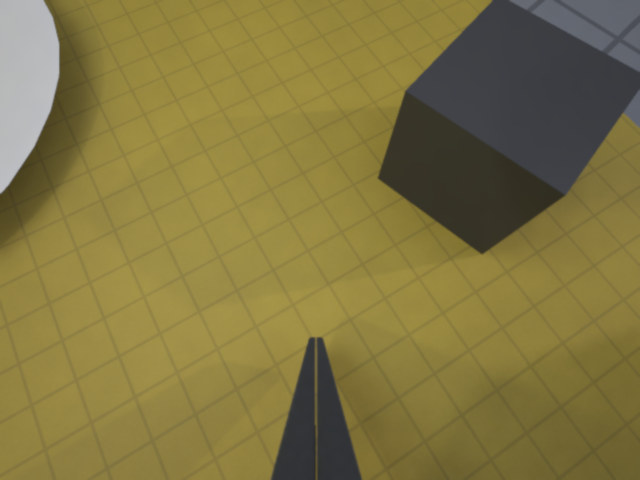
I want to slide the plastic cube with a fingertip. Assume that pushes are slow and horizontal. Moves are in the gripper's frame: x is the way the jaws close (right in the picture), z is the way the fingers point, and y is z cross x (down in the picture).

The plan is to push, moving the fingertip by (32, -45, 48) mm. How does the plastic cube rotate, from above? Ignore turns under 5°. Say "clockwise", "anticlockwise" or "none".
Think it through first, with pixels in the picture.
The push goes from (315, 349) to (402, 162).
In the picture, it goes mostly up.
The center of mass is at (489, 136). Projected to the push's height, it's at (472, 159).
The push's line passes left of the center of mass.
Pushing up, left of the center of mass, turns it clockwise.
Answer: clockwise

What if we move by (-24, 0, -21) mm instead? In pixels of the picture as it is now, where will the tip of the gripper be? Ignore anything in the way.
(223, 408)
